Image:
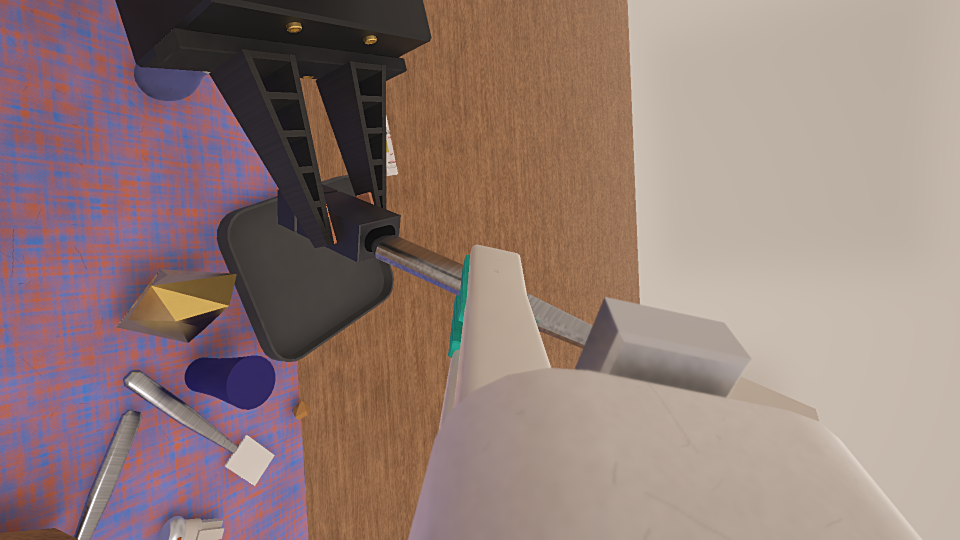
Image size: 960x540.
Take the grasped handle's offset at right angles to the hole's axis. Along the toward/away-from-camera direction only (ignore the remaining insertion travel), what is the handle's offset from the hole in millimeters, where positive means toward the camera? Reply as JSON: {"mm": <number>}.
{"mm": 2.4}
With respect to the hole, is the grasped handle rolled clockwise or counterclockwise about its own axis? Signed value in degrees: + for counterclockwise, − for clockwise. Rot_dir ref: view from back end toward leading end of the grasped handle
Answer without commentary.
2
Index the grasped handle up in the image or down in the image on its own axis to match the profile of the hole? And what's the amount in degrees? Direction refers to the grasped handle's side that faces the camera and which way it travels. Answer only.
up, 2°
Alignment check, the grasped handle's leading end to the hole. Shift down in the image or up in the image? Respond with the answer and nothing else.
up
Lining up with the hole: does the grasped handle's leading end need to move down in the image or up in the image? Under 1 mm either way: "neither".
up
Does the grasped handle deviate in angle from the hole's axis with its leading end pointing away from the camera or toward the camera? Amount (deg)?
toward, 12°
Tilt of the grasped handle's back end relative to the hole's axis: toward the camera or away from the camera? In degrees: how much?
away, 12°
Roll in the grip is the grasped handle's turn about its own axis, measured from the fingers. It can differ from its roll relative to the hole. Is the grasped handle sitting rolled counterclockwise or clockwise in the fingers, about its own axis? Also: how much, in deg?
0°
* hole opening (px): [380, 238]
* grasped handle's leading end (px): [378, 242]
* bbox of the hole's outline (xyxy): [364, 224, 395, 251]
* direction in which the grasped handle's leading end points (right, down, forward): [-0.88, -0.38, 0.28]
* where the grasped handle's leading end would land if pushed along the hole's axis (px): [374, 241]
